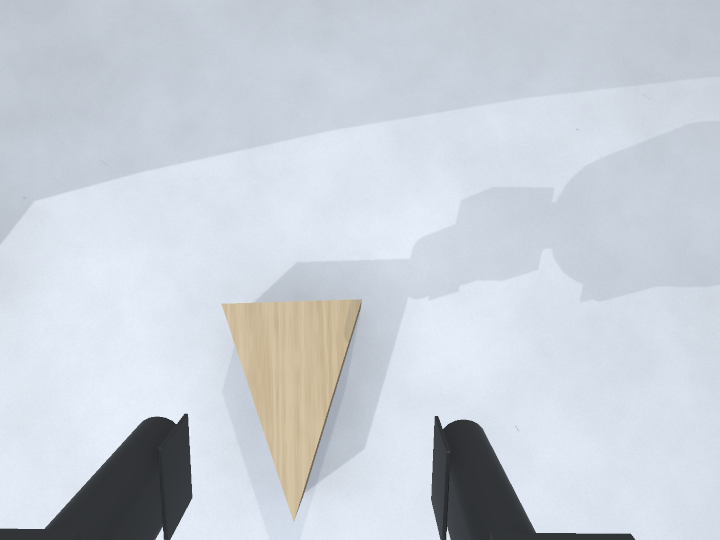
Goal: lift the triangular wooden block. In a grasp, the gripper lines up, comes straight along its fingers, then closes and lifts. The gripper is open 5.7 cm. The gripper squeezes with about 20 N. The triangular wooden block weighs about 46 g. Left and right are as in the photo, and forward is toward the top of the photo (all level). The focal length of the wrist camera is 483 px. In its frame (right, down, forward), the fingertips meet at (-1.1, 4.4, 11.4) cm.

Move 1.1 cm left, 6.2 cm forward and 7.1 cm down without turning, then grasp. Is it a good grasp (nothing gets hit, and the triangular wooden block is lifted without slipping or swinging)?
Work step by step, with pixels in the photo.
Open fingertips: (232, 256) and (374, 258)
Their height above the table: 3.0 cm
Way in: clear.
Between the pads: nothing. They close 0.3 cm to the side of it.
Answer: No.
